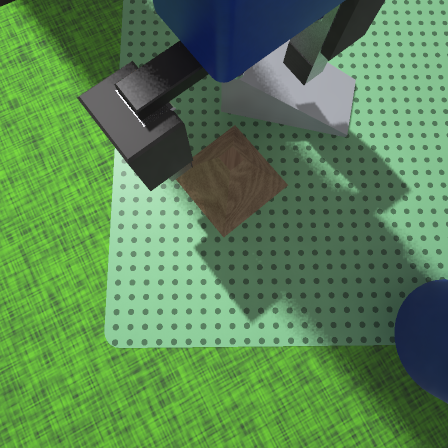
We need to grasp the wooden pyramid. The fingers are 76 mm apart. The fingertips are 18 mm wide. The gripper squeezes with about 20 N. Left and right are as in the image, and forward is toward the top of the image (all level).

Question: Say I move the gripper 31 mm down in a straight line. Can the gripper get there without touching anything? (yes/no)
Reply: no
